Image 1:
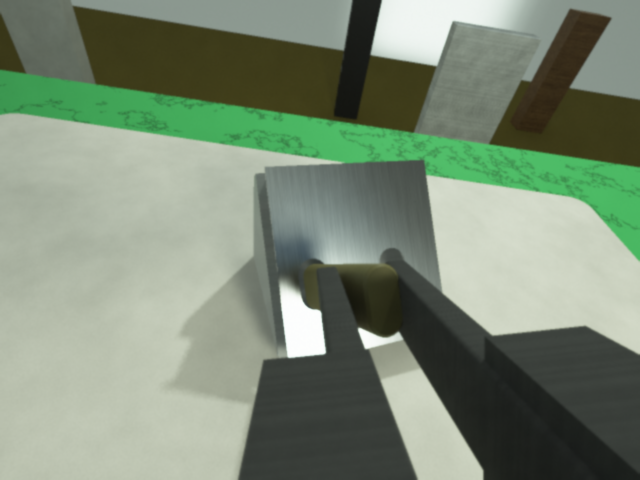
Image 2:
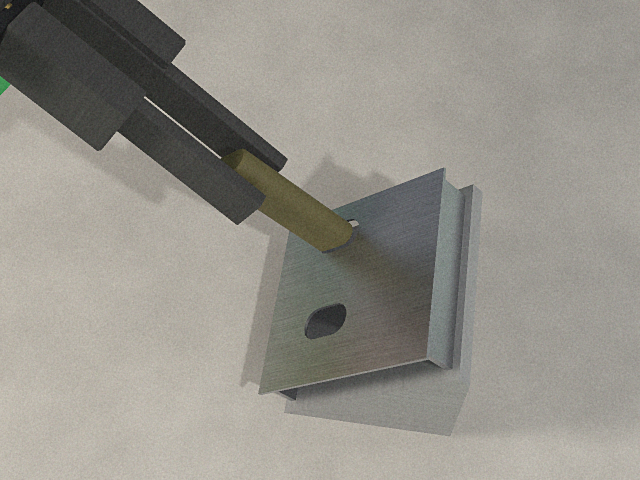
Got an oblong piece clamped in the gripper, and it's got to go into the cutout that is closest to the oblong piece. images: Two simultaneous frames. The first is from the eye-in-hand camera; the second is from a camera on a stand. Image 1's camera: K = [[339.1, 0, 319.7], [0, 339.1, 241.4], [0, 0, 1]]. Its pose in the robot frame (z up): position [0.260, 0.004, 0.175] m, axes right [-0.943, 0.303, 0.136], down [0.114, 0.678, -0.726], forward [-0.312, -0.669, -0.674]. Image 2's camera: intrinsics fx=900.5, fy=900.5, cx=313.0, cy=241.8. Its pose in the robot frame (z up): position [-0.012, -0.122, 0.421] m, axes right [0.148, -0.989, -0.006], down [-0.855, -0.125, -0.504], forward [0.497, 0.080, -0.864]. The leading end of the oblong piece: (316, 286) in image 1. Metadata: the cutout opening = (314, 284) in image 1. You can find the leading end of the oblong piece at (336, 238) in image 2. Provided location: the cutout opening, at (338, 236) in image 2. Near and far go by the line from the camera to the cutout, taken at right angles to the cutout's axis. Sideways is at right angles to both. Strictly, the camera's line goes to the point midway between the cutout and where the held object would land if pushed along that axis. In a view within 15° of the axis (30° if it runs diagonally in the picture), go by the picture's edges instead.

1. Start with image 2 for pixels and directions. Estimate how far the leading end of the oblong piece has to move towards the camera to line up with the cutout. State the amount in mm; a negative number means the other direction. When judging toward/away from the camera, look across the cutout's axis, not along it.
0.6
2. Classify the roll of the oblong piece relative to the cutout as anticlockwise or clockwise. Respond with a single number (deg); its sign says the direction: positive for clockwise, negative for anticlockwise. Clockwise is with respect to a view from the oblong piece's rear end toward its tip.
0
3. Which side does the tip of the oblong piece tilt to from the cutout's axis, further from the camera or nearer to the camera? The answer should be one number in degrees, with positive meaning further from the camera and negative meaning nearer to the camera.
0
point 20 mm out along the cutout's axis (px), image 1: (327, 286)
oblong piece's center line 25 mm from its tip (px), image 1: (332, 290)
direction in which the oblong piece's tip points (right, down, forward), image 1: [-0.31, 0.06, 0.95]
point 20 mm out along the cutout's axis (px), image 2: (310, 217)
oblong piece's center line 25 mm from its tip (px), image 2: (300, 214)
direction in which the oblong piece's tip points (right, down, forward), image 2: [0.68, 0.45, 0.58]
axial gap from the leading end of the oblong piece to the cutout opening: 0.2 mm
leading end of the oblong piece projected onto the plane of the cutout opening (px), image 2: (336, 238)
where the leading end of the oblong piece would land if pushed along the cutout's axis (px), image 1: (316, 286)
